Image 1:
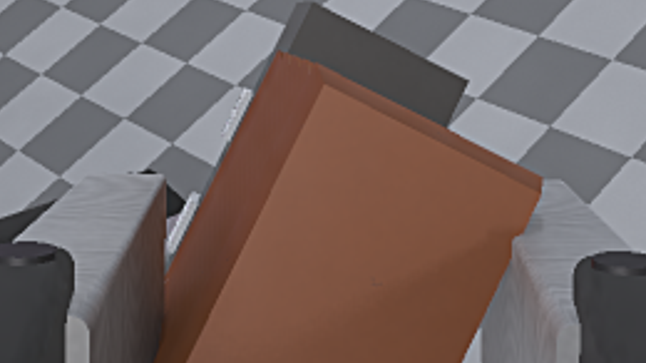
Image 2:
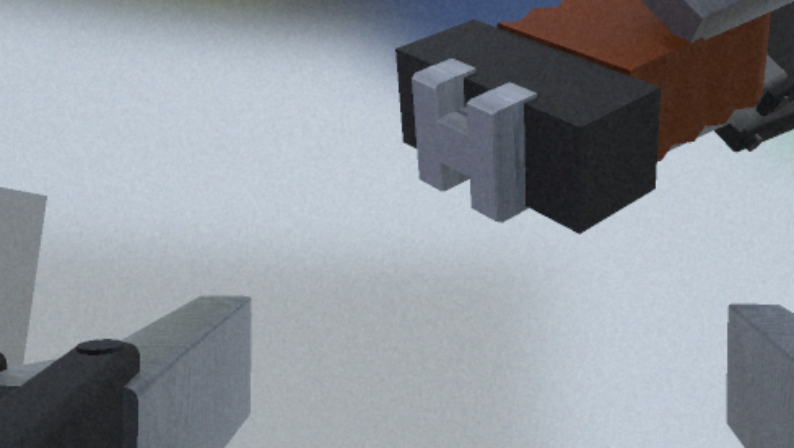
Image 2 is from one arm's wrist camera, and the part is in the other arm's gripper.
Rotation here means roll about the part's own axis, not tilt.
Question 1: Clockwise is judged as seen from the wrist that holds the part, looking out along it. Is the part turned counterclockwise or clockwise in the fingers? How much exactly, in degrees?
26° clockwise
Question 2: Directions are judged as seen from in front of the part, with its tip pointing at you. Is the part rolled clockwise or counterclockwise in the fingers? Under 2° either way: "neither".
counterclockwise
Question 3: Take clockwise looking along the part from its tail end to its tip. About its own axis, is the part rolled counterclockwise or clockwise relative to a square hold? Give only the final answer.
clockwise
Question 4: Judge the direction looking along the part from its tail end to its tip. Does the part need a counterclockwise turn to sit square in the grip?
yes
